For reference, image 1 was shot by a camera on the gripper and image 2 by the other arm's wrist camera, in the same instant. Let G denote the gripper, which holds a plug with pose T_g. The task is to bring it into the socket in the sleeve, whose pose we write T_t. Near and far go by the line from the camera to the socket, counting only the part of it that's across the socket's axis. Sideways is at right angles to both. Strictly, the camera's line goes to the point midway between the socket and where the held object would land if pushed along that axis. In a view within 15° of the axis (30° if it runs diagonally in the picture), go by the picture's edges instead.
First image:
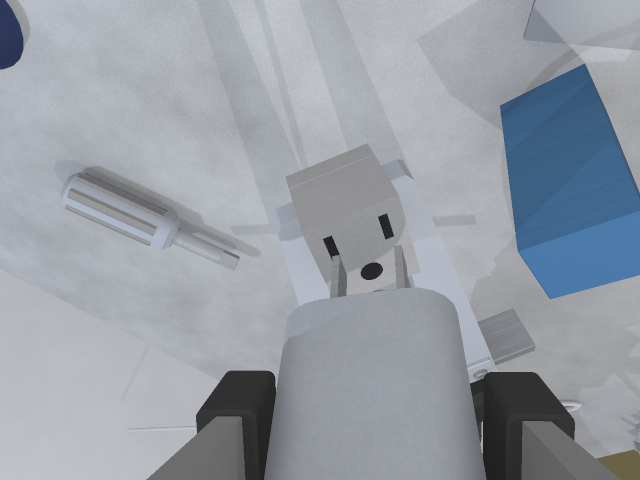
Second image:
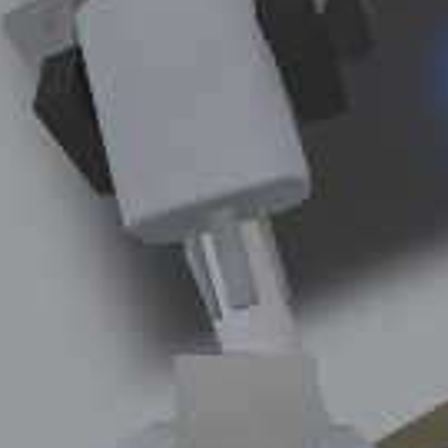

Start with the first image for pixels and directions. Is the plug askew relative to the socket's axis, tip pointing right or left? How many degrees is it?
right, 16°
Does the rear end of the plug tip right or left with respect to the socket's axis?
left
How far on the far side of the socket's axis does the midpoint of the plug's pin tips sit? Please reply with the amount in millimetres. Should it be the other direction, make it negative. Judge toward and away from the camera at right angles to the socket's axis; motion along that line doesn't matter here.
0.2
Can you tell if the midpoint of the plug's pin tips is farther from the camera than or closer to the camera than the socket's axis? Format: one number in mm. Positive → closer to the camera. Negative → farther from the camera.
-0.2
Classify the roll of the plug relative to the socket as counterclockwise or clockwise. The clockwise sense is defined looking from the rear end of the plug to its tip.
clockwise
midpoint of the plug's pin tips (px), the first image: [374, 276]
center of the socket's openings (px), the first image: [365, 253]
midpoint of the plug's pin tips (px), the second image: [249, 308]
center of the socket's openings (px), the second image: [249, 354]
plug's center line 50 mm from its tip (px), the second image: [175, 38]
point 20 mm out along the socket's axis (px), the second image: [250, 235]
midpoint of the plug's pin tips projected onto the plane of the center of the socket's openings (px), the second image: [249, 354]
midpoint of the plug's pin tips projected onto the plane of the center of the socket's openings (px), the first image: [365, 254]
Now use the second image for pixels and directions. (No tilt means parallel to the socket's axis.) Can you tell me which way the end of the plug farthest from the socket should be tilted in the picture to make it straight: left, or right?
Right
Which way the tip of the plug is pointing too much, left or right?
It points too much to the right.
